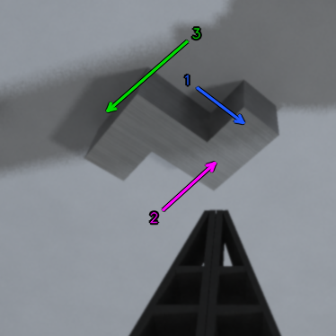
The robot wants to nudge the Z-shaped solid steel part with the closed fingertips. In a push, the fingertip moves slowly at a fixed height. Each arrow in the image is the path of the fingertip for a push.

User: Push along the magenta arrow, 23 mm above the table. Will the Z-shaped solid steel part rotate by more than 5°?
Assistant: Yes
